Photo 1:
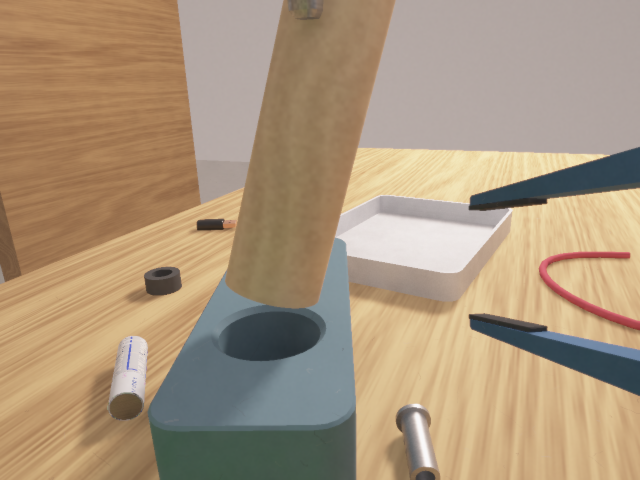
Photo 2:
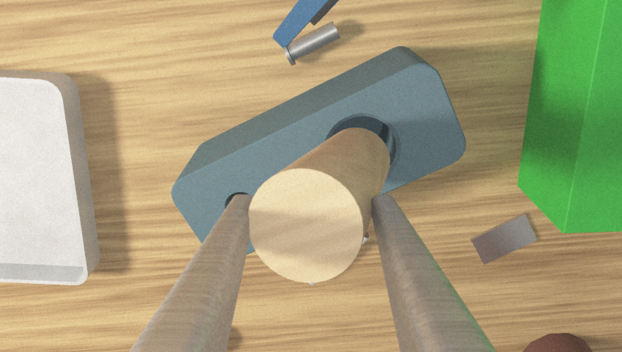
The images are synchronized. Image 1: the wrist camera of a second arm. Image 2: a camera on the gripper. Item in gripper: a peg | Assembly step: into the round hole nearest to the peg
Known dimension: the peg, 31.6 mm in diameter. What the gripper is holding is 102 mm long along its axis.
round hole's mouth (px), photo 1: [269, 329]
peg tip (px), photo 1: [272, 288]
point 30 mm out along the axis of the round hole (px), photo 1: [263, 244]
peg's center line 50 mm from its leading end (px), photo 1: [307, 138]
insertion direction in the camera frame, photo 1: [0.03, 0.94, 0.33]
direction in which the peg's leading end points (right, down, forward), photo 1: [-0.24, 0.95, 0.22]
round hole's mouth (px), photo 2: [362, 150]
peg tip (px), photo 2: [355, 161]
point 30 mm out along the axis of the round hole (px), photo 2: [368, 174]
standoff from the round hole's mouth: 13 mm
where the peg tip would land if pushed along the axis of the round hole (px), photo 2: [353, 151]
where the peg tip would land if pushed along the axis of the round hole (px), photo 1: [275, 323]
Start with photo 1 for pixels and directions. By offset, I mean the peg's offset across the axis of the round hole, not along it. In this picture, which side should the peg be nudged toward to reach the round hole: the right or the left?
It should be nudged toward the left.
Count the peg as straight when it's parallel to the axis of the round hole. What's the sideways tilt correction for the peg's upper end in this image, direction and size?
Left, 16°
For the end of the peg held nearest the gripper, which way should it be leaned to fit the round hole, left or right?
left
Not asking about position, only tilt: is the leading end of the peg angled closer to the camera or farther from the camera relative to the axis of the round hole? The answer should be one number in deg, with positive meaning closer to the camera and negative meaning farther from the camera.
4
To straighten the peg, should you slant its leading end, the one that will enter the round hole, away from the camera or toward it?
away
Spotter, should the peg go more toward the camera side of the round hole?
Yes
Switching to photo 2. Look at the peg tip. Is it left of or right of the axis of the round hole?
left
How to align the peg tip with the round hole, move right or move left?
right
